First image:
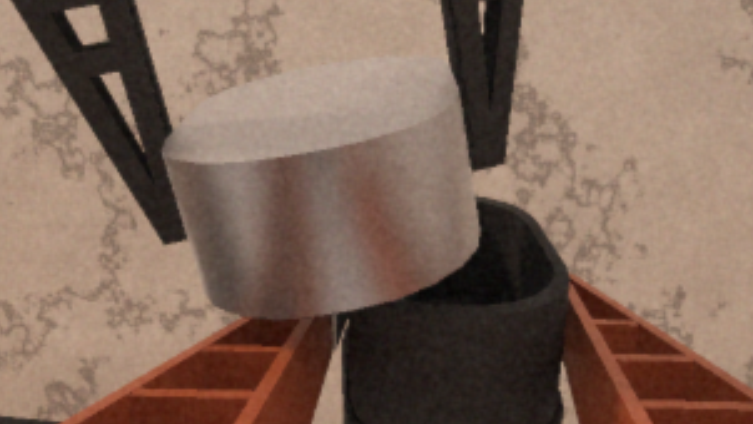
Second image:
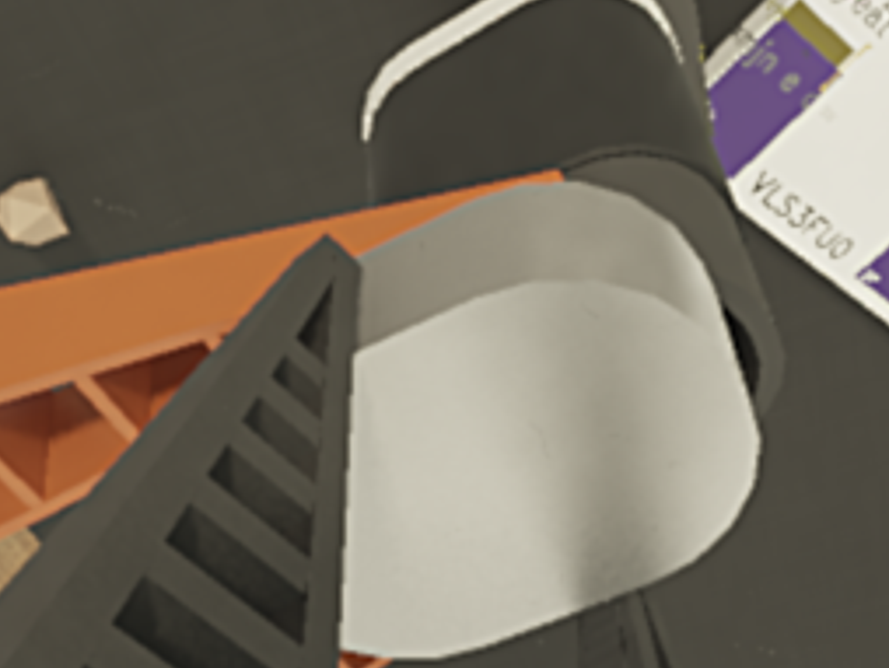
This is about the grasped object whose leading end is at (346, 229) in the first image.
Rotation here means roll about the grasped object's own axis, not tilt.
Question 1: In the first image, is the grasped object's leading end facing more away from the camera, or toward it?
Away
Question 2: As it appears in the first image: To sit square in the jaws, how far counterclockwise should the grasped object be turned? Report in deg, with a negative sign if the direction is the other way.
12.0
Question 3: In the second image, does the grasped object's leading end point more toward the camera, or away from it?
Away
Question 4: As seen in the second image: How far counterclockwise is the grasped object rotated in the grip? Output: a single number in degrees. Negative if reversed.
-12.0
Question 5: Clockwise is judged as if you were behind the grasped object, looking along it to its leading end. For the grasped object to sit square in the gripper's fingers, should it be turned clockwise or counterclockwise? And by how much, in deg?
Counterclockwise, 12.0°
